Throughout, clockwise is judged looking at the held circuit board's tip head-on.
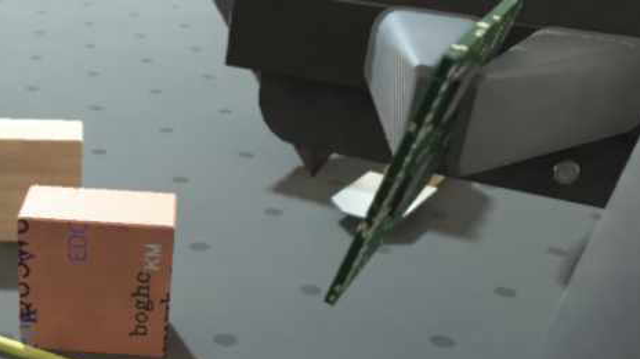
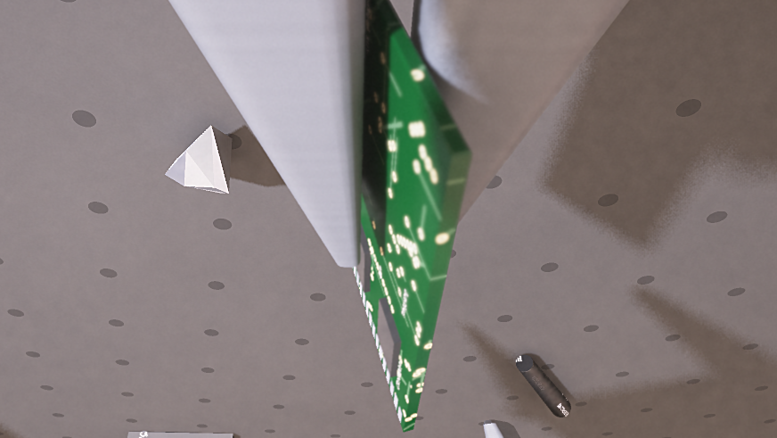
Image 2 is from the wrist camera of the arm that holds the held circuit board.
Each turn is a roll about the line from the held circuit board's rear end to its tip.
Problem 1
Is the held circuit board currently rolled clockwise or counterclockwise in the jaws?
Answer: clockwise
